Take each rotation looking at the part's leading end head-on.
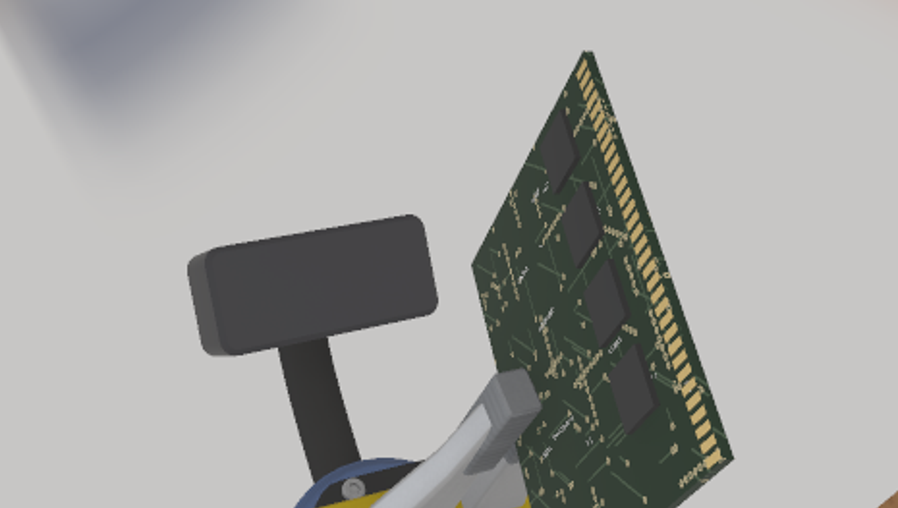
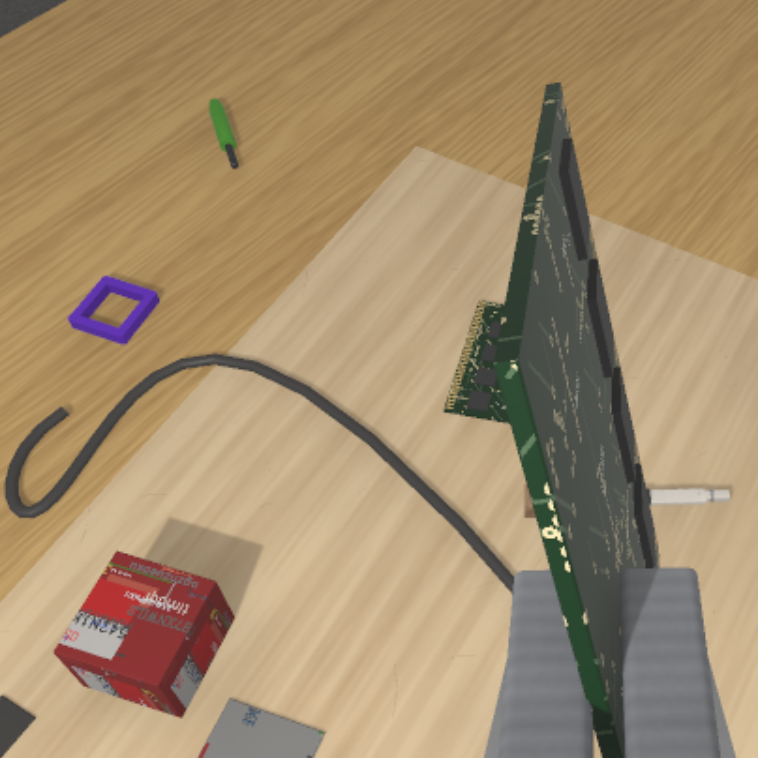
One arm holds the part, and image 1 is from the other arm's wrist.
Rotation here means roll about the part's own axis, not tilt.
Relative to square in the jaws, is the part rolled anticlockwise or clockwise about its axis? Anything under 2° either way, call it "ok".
Clockwise
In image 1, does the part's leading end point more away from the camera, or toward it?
Toward
